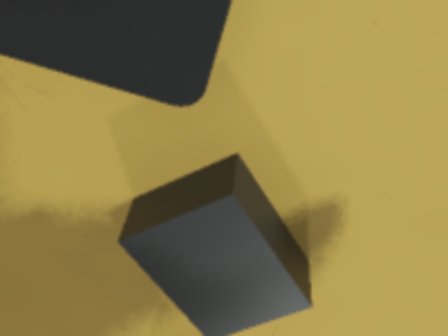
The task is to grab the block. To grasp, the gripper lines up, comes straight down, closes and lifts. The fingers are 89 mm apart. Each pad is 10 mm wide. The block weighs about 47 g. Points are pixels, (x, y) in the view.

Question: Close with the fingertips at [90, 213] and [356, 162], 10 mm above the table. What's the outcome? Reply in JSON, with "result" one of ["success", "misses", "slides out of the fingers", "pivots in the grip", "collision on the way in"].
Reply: {"result": "success"}
